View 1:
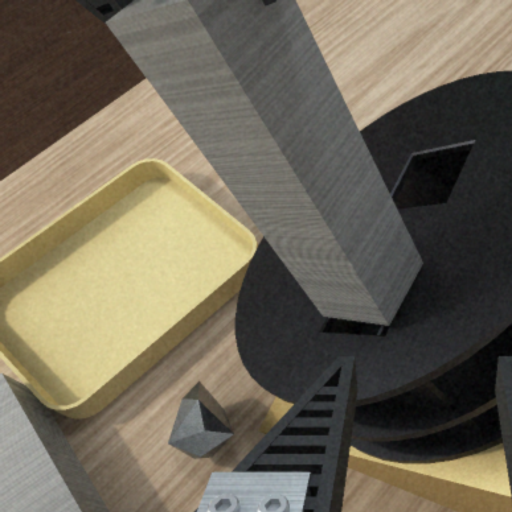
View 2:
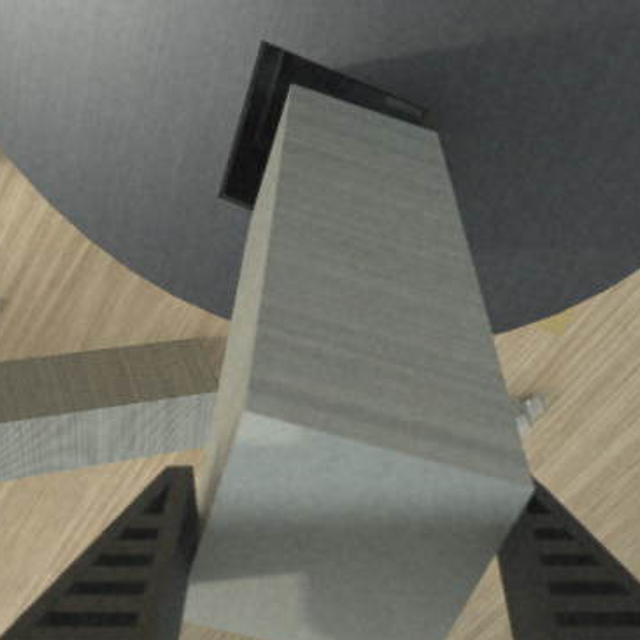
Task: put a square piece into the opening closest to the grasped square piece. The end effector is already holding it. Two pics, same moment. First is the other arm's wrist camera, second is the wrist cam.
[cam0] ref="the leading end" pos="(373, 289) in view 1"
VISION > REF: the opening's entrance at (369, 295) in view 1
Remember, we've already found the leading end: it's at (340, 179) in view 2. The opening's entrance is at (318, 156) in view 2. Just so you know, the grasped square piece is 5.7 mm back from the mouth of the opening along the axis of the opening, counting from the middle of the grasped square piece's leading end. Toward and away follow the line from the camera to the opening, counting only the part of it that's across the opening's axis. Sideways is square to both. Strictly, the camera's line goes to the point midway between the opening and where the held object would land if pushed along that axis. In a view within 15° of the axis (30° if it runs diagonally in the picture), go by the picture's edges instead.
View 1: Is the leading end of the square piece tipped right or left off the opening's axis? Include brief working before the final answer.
Leading end at (373, 289)
50 mm back along its center line: (322, 206)
If it were straight, that would be at (301, 216)
The difference has a component of 22.5 px right
At about 2.51 px/mm, that's 22.5 / 2.51 = 9.0 mm
Its back end leans asin(9.0 / 50) = 10° that way, so its leading end points left
=> Left

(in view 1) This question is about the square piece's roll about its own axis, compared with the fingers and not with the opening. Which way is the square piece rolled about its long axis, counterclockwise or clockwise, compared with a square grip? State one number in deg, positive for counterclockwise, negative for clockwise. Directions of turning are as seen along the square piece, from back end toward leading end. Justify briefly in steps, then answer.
Across its leading end, its midline runs from (354, 320) to (390, 260)
Square in the fingers, that would run from (366, 320) to (379, 261)
So it's rolled about 18° clockwise
=> -18

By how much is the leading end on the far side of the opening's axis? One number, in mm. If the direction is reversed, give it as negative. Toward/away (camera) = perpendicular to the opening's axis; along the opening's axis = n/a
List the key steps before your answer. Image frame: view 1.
View 1: leading end at (373, 289), opening at (369, 295)
View 2: leading end at (340, 179), opening at (318, 156)
Let g be the gap along the axis, d the offset away from view 1's camera, and s the offset to the right in view 1
s ≈ 3.2 mm
In view 1 it looks 0.7 mm out along the axis: 0.81 g + 0.58 d = 0.7
In view 2 it looks 7.4 mm across the axis (right is positive): -0.92 d + 0.38 s = 7.4
Solving: g = 5.7 mm, d = -6.7 mm
=> -6.7
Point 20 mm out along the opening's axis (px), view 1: (343, 270)
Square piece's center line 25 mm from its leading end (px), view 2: (341, 219)
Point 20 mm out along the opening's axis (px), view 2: (301, 189)
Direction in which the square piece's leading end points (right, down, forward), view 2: [0.00, -0.58, 0.82]
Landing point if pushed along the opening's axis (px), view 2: (345, 170)
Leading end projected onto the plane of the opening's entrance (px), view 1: (380, 296)

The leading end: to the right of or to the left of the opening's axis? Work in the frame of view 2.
Right

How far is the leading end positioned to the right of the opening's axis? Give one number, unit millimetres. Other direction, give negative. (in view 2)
7.5
